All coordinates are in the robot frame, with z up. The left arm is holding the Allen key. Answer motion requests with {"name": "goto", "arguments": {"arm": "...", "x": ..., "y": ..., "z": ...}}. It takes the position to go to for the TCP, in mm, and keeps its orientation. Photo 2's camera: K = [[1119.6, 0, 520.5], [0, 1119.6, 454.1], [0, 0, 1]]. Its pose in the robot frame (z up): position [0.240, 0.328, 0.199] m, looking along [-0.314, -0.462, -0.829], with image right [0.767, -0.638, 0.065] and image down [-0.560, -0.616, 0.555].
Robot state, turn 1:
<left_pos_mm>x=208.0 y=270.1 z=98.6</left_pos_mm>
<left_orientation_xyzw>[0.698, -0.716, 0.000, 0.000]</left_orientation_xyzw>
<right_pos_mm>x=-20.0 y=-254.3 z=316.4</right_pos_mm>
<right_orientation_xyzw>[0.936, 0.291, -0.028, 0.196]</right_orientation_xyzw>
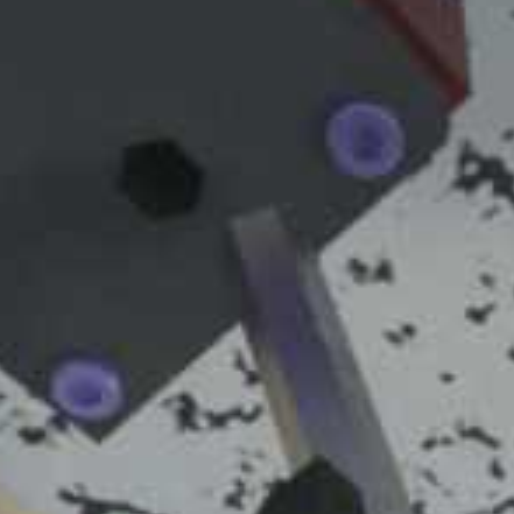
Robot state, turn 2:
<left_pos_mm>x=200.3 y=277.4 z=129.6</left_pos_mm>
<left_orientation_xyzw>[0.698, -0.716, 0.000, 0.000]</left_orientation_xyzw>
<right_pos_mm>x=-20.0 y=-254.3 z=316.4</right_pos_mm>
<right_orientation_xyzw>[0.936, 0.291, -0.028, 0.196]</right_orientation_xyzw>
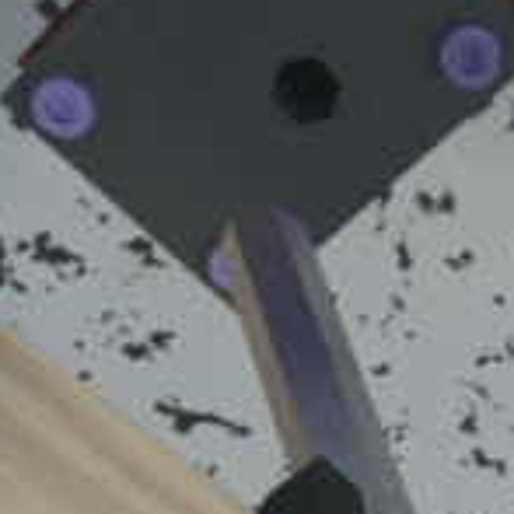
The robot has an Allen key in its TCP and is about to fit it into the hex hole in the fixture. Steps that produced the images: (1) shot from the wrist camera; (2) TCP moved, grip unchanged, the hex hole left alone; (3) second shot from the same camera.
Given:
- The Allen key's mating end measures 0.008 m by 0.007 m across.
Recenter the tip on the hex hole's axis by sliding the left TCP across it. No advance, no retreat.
{"name": "goto", "arguments": {"arm": "left", "x": 201.9, "y": 278.3, "z": 129.6}}
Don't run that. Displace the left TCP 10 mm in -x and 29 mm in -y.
{"name": "goto", "arguments": {"arm": "left", "x": 190.3, "y": 248.4, "z": 129.6}}
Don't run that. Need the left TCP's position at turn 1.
x=208.0 y=270.1 z=98.6
